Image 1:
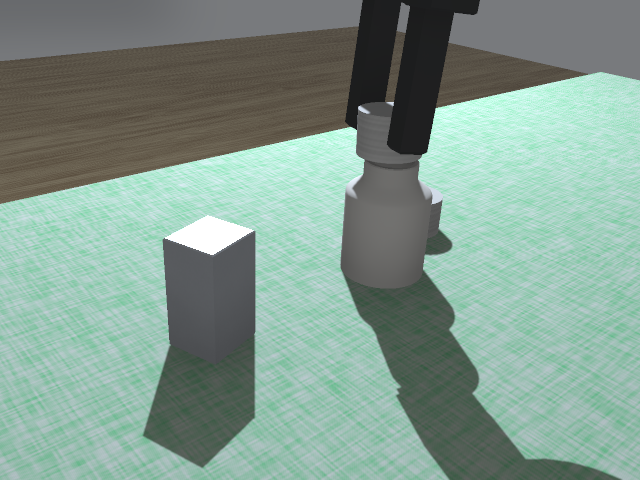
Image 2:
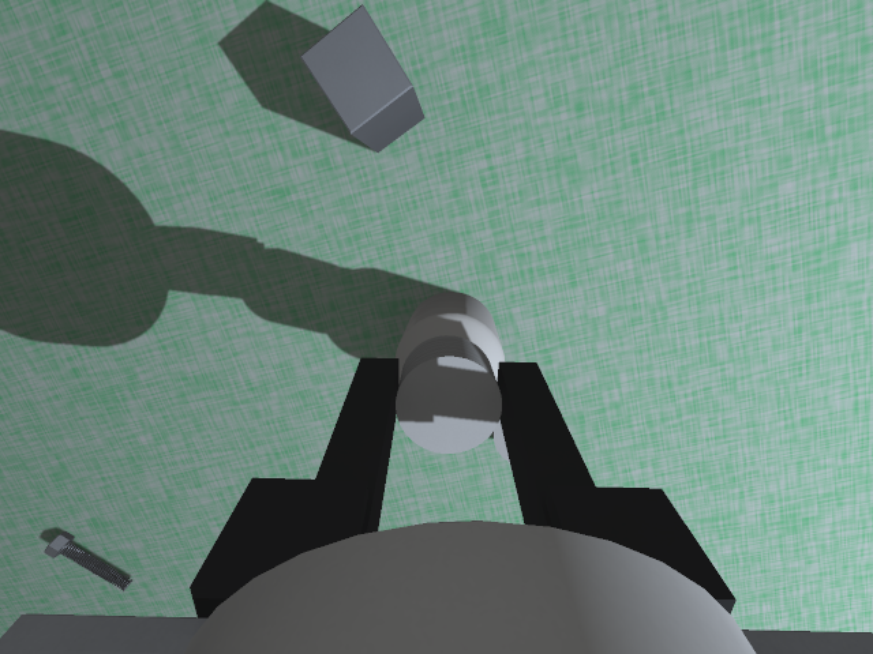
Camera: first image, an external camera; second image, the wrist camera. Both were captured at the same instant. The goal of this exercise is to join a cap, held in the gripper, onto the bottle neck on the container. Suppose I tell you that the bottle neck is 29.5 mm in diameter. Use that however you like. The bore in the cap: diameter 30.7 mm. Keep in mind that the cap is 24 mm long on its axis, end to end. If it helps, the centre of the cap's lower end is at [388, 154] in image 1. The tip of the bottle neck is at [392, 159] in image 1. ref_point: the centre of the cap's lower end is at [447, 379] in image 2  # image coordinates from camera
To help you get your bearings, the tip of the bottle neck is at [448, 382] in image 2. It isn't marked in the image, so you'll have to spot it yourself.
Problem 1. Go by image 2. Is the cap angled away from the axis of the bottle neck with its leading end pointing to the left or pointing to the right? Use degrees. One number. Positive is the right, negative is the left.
-3
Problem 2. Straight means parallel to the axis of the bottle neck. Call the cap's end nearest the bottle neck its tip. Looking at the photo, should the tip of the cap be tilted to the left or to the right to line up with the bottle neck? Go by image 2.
To the right.
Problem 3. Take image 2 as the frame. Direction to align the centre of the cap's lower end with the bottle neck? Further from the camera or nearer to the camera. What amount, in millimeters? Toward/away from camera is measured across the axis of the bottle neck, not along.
2.8 mm further
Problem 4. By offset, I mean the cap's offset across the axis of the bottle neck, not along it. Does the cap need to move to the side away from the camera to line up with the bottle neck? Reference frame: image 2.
Yes
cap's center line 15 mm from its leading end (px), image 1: [390, 126]
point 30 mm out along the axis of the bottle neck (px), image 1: [397, 104]
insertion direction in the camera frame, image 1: [-0.05, 0.89, 0.45]
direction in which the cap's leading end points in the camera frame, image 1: [-0.03, 0.91, 0.41]
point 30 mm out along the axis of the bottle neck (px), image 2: [446, 417]
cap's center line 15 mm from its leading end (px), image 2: [448, 395]
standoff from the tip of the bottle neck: 3.7 mm
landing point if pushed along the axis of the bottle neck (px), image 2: [447, 375]
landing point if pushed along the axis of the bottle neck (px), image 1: [388, 160]
